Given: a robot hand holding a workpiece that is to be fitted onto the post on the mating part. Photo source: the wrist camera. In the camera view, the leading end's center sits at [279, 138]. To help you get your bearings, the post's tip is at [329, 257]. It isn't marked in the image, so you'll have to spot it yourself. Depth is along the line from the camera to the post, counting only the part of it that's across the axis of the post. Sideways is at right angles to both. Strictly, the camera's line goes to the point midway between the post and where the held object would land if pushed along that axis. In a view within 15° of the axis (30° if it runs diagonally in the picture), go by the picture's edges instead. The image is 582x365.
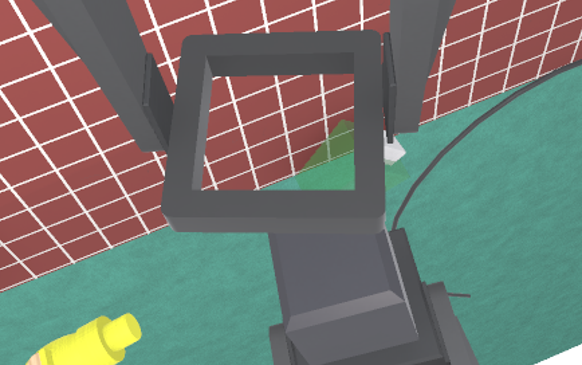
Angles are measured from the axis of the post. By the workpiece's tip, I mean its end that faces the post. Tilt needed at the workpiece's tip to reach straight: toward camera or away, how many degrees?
Toward, 8.6°

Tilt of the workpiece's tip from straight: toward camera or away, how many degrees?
Away, 8.6°

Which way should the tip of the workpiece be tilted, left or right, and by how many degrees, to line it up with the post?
Right, 6.8 degrees

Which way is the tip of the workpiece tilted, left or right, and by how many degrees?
Left, 6.8 degrees

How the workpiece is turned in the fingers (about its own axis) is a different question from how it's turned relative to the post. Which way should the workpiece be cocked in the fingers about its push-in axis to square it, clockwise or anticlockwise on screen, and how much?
anticlockwise, 4.2°

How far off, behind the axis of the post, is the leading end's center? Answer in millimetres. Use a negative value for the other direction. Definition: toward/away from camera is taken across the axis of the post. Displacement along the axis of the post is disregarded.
6.0

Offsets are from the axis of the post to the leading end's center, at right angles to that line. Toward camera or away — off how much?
6.0 mm away from the camera.

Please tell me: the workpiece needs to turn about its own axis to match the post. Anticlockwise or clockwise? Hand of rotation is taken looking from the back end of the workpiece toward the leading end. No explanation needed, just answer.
Anticlockwise

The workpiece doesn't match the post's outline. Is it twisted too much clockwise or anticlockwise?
clockwise
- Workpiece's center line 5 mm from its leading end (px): [276, 123]
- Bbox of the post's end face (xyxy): [274, 202, 390, 316]
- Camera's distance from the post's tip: 15.2 cm
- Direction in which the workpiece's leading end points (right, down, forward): [0.13, 0.50, 0.85]
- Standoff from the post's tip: 33.6 mm
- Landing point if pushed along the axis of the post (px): [324, 229]
